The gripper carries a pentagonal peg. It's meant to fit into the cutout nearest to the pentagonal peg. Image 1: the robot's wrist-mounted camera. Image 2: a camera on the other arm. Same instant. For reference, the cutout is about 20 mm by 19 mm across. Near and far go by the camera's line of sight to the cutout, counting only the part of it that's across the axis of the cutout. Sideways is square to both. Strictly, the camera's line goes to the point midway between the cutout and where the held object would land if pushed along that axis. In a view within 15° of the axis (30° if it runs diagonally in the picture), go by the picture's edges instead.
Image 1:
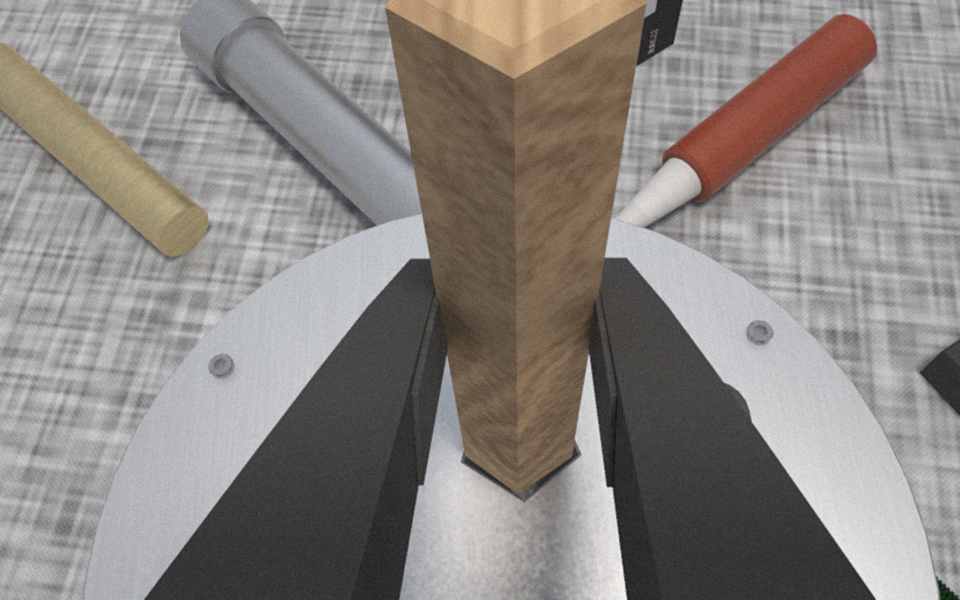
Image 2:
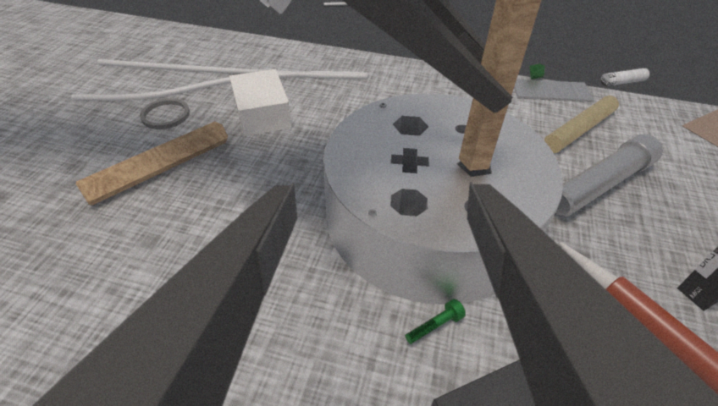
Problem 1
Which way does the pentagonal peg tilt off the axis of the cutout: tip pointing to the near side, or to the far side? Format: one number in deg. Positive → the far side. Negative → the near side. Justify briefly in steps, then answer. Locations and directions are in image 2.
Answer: If it were straight, the pentagonal peg would be seen about 51° from end-on
It's seen about 51° from end-on
Its back end leans 51 - 51 = 0°
Final answer: 0

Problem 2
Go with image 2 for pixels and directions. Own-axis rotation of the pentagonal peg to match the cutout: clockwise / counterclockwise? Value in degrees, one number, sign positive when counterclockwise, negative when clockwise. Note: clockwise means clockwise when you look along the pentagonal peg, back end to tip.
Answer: 4
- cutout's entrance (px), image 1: (519, 439)
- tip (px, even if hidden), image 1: (518, 441)
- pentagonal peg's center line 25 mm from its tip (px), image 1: (517, 387)
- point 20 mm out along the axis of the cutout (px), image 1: (519, 398)
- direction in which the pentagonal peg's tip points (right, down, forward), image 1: [0.05, 0.46, 0.88]
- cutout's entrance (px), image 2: (475, 165)
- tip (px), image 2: (474, 162)
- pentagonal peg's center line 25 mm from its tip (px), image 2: (484, 127)
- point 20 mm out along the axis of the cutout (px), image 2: (483, 138)
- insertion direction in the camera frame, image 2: [-0.02, 0.69, 0.72]
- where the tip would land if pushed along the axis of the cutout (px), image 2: (473, 164)
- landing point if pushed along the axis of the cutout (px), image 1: (518, 445)
